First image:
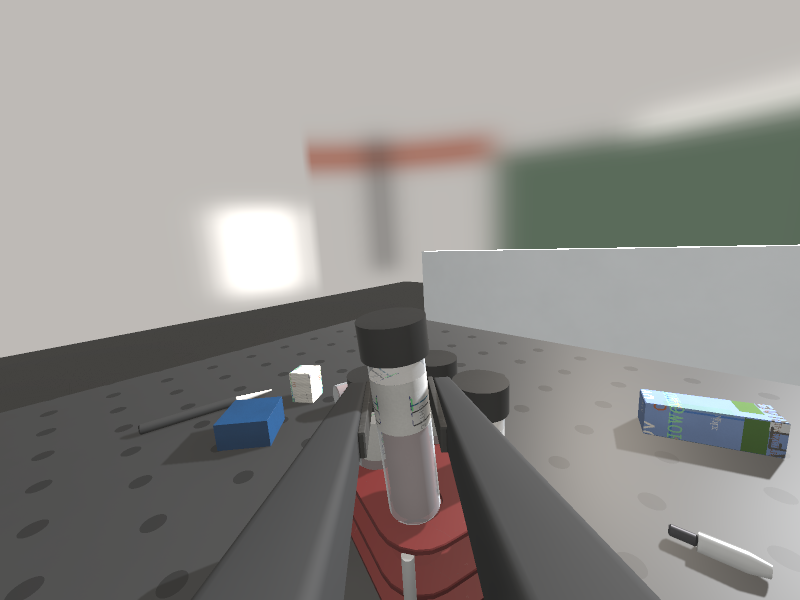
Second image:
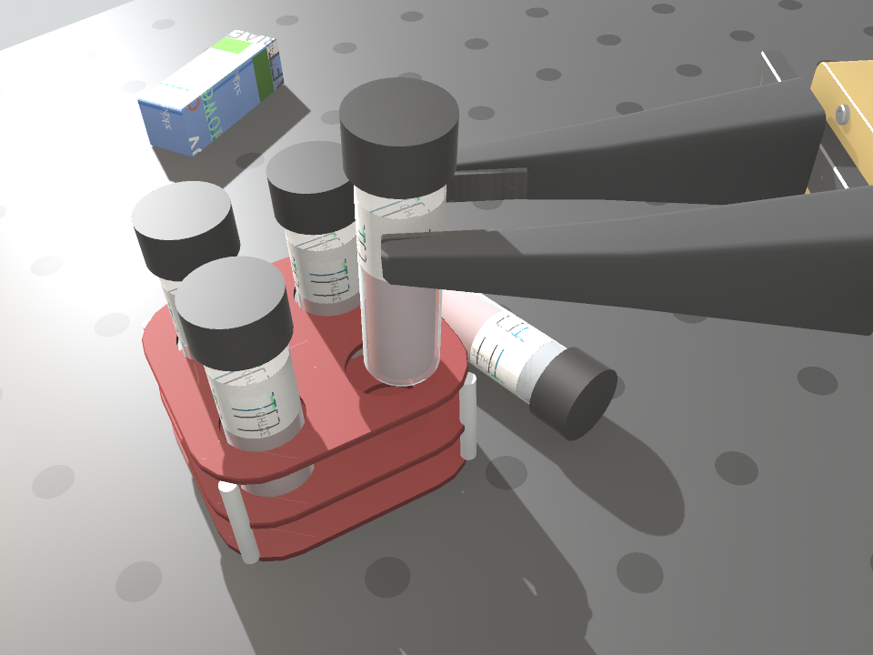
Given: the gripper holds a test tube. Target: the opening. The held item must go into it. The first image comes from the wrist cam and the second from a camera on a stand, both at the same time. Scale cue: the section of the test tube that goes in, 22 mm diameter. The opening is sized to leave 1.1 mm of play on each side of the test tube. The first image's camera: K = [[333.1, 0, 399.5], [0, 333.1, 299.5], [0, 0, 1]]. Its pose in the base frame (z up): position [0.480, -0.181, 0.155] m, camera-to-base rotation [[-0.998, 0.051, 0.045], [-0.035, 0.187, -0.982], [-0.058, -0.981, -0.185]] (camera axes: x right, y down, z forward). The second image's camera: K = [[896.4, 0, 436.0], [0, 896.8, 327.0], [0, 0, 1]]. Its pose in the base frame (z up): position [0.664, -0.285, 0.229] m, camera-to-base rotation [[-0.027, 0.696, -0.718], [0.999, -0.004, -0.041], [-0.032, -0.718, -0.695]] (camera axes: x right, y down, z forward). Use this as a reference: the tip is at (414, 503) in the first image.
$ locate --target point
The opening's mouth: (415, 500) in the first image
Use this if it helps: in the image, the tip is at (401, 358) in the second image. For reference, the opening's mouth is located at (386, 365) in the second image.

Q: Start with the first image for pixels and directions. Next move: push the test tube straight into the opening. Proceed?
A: Not yet. Tilt the test tube's top 3.5 deg right and 3.1 deg away from the camera, pivoting on its tip. Move the test tube 5 mm away from the camera. Then push it straight in.
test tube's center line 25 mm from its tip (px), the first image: (408, 454)
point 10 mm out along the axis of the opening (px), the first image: (414, 481)
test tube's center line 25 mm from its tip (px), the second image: (401, 298)
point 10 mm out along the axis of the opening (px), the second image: (383, 340)
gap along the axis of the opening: 3 mm
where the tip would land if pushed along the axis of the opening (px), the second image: (402, 365)
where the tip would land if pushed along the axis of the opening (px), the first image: (415, 509)
